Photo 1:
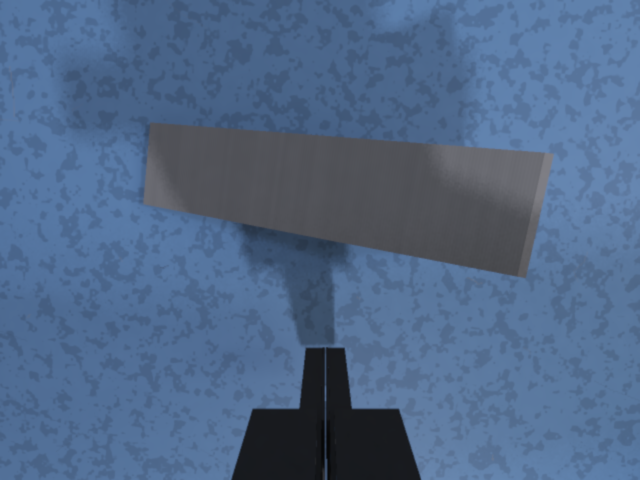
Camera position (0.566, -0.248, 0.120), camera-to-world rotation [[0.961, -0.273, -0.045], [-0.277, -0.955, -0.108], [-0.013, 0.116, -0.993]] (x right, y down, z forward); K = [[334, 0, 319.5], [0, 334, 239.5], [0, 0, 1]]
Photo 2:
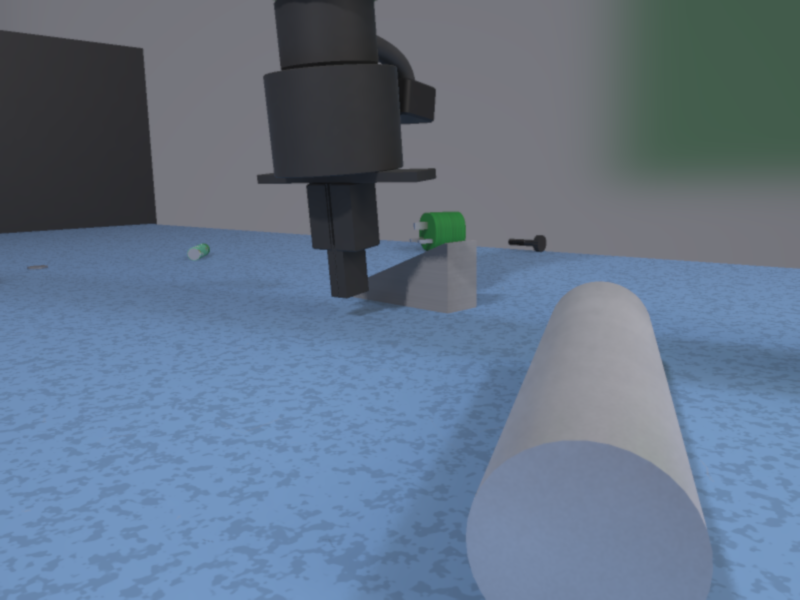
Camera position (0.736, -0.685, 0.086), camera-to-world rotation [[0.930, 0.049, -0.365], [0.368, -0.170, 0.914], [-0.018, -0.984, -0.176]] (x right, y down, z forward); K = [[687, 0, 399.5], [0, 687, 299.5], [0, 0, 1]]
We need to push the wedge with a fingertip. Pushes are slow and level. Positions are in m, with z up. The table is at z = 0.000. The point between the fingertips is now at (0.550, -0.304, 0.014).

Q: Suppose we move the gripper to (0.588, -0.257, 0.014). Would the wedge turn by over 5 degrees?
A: Yes
